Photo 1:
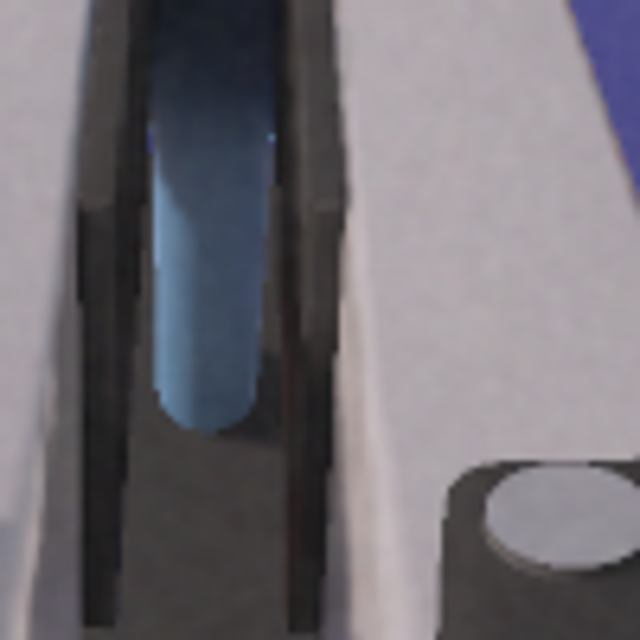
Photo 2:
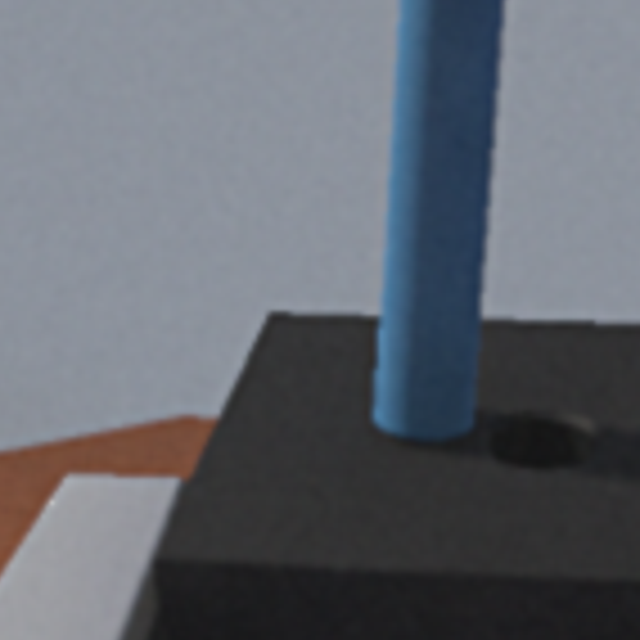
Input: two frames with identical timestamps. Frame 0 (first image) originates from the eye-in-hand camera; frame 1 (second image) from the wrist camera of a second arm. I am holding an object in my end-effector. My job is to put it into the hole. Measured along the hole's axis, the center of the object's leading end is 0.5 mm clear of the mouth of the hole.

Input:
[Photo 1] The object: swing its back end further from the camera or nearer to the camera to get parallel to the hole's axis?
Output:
nearer
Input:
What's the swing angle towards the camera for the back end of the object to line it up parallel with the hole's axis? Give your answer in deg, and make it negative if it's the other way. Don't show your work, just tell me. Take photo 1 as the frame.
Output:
4
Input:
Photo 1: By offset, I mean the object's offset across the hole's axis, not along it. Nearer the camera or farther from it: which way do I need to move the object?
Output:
Nearer the camera.
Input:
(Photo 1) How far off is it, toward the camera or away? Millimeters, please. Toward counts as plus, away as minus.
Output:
-2 mm
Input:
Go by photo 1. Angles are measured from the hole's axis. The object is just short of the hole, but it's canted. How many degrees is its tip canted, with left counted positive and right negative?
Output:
+4°
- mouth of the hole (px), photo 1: [328, 401]
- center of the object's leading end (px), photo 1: [207, 386]
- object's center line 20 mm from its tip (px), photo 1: [210, 262]
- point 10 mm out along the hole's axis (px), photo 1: [325, 354]
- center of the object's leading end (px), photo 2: [424, 418]
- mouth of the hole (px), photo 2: [542, 439]
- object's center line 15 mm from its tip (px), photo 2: [438, 207]
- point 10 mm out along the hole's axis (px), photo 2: [544, 302]
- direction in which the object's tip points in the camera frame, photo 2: [-0.06, 0.94, 0.32]
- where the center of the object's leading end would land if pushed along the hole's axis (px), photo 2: [424, 425]
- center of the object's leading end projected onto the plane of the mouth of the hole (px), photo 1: [207, 388]
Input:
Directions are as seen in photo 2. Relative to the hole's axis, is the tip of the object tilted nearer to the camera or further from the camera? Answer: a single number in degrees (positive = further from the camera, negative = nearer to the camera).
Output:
-4
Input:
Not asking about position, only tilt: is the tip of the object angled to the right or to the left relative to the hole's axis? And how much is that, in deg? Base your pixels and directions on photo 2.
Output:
4 degrees left
